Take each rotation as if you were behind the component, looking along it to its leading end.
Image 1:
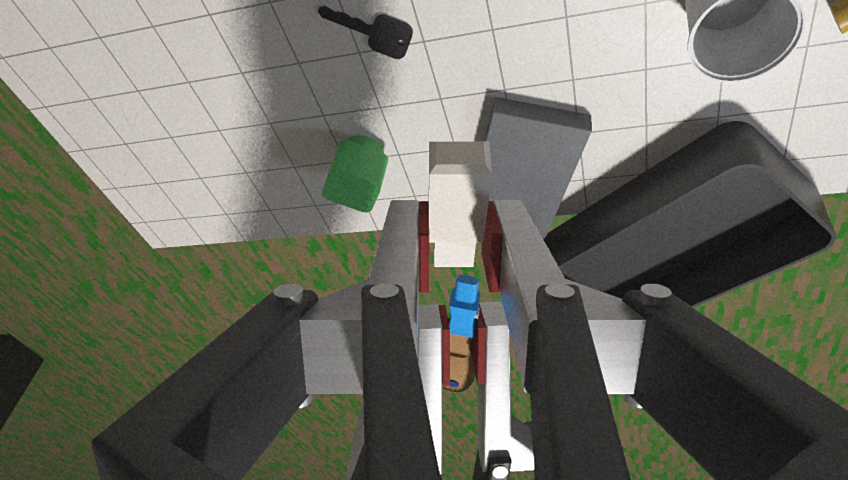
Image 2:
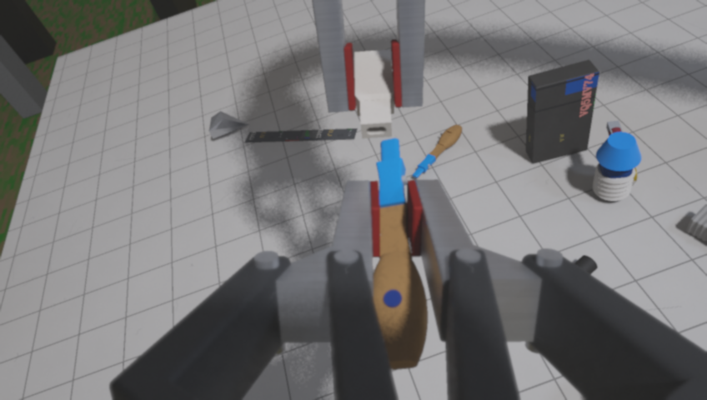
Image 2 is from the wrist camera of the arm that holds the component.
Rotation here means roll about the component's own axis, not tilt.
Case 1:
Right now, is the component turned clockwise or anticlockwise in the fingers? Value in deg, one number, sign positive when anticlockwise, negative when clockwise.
+15.1
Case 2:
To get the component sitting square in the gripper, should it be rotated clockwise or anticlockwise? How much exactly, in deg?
clockwise, 15.1°
